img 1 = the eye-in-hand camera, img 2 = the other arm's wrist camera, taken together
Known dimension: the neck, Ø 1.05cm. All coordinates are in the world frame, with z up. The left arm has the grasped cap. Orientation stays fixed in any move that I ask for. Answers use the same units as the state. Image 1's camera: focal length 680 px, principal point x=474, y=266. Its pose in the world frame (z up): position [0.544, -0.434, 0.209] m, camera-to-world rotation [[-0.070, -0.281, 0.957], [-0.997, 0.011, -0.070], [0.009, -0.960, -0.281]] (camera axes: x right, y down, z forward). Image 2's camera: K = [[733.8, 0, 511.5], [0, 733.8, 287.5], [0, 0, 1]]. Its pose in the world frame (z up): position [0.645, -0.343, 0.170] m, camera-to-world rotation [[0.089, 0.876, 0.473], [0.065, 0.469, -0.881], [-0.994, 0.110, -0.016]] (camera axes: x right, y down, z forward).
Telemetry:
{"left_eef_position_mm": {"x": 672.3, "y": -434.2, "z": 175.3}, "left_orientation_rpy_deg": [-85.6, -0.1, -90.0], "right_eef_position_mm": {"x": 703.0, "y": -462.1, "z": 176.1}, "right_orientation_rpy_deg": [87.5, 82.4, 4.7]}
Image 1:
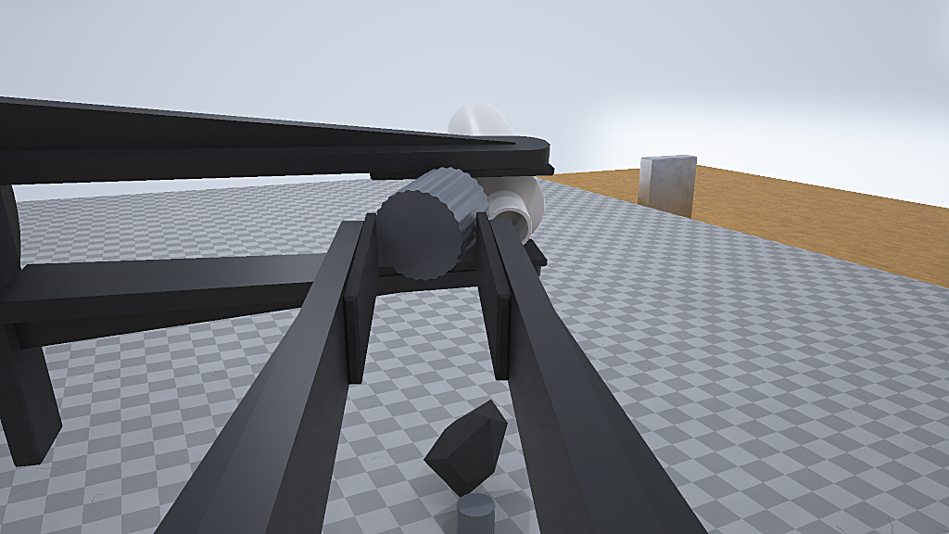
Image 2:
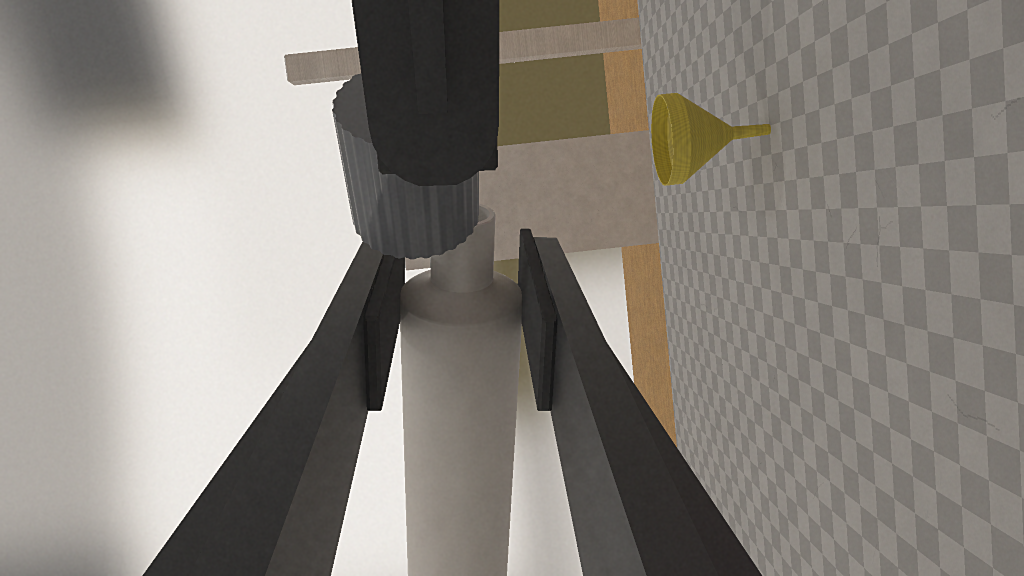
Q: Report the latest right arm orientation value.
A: [87.5, 82.4, 4.7]
